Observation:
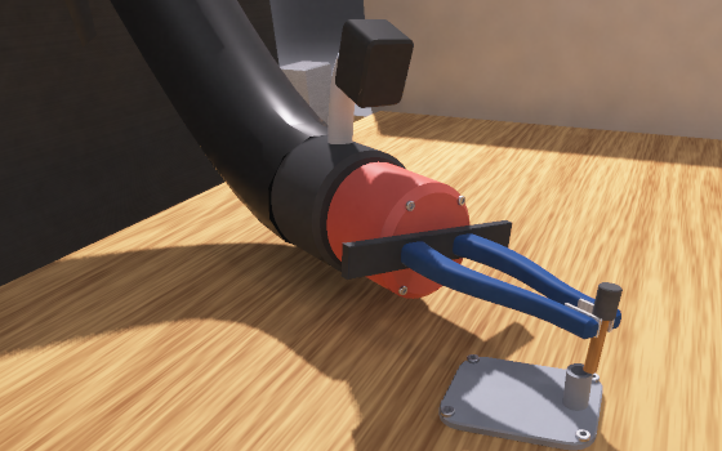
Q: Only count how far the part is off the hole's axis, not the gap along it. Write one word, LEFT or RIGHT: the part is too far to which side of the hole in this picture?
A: RIGHT

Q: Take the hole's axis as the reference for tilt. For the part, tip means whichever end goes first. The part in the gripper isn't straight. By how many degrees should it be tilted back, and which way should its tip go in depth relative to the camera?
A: 7°, tip away from the camera

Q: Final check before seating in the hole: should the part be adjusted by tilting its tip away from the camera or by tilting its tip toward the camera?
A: It should be adjusted by tilting its tip 7° away from the camera.

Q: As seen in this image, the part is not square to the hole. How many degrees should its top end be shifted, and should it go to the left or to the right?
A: 5 degrees, to the left

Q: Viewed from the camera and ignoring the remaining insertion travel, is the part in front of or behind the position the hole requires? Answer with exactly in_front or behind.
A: in_front
